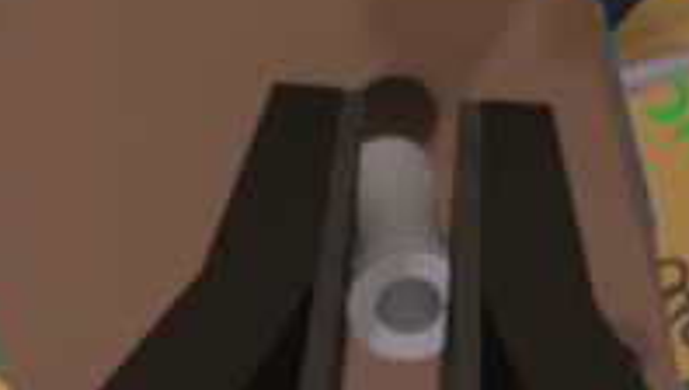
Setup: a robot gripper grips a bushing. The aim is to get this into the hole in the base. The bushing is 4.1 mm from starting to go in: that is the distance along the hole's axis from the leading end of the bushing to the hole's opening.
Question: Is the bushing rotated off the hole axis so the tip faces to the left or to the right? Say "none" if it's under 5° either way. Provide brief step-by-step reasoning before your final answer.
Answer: Tip at (389, 173)
10 mm back along its center line: (399, 241)
If it were straight, that would be at (384, 239)
The difference has a component of 15.2 px to the right
At about 13.16 px/mm, that's 15.2 / 13.16 = 1.2 mm
Its back end leans asin(1.2 / 10) = 7° that way, so its tip points to the left
Answer: left

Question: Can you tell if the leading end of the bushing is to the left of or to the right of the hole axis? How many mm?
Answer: left, 0.3 mm

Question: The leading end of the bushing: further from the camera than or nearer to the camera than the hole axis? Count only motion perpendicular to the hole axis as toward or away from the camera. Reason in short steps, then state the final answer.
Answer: Tip at (389, 173), hole at (396, 118)
Gap along the axis ≈ 4.1 mm
Pushed straight in, it lands at (390, 149)
Its miss has a component of 30.8 px further from the camera
Scale that way ≈ 10.89 px/mm
Offset = 30.8 / 10.89 = 2.8 mm
Answer: further

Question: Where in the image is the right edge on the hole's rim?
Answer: (439, 121)

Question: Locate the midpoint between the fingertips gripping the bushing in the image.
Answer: (403, 213)

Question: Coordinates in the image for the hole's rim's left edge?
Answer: (352, 115)

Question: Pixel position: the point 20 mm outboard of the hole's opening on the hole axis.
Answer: (387, 249)

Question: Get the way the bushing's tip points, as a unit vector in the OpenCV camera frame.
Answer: [-0.06, -0.31, 0.95]

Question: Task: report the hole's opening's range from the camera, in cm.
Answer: 17.1 cm

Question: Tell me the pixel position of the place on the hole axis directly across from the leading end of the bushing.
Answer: (394, 142)
